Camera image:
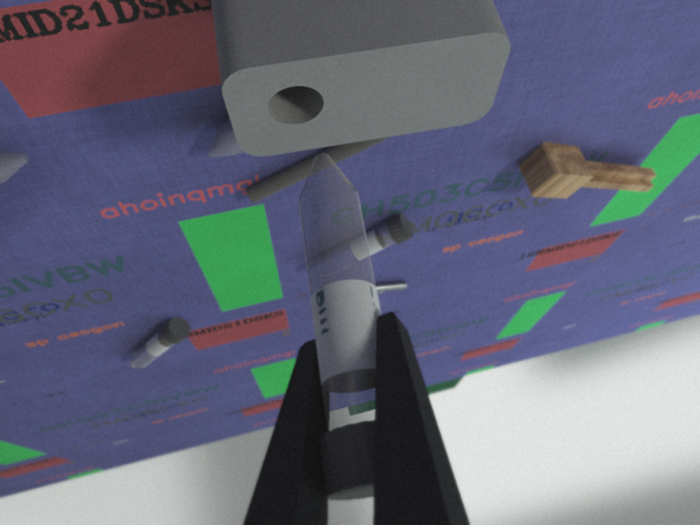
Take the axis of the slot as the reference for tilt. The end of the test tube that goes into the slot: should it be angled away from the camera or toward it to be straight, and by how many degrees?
Toward the camera, 5°
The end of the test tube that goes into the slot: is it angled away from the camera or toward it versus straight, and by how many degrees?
Away from the camera, 5°
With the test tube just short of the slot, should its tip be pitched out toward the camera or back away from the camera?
Out toward the camera
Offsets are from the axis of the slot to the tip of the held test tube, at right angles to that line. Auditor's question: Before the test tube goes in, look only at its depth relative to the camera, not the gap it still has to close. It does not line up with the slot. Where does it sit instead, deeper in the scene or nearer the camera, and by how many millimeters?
Nearer the camera, 10.9 mm
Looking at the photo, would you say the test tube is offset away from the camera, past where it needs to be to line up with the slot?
No
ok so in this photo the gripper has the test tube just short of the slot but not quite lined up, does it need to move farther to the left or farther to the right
farther to the left
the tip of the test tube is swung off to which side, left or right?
right
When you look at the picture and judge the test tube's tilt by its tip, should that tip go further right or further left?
The tip should go further left.
